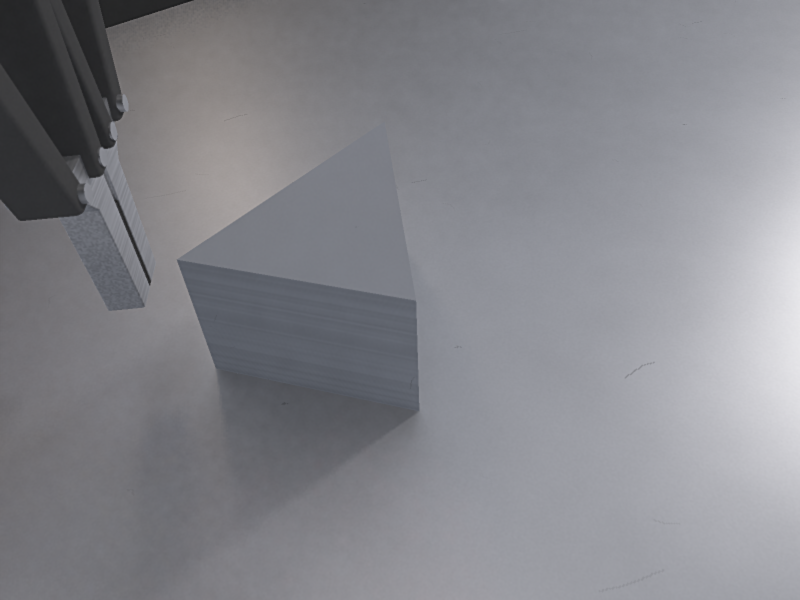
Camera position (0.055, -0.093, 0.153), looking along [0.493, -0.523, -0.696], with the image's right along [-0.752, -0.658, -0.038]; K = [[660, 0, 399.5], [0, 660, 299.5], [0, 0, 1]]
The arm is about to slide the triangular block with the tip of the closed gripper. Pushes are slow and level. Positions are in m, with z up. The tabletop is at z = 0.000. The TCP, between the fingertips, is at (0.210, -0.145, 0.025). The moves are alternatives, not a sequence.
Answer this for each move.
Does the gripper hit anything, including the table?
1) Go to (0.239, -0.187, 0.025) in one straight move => No
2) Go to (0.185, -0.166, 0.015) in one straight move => Yes
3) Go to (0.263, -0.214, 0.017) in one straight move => No
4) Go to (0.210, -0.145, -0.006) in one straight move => Yes
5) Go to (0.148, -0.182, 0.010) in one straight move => Yes
